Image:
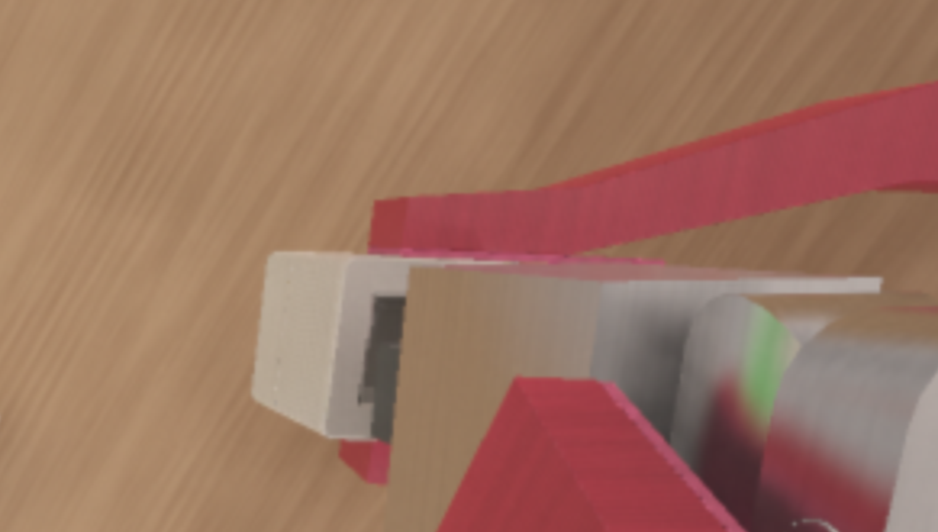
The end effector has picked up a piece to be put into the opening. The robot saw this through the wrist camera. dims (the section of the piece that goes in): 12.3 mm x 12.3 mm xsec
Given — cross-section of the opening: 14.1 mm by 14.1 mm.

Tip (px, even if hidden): (418, 388)
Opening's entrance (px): (423, 352)
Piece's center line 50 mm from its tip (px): (723, 482)
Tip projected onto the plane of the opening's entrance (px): (416, 388)
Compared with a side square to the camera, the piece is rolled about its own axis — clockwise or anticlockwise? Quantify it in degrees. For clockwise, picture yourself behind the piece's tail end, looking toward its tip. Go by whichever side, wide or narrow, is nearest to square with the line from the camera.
Anticlockwise, 17°
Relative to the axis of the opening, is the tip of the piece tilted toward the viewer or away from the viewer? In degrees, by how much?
Toward, 2°
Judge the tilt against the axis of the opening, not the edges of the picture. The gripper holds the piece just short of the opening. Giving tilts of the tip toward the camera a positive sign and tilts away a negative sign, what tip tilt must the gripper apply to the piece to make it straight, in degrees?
-2°
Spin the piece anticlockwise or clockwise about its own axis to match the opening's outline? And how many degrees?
Clockwise, 3°
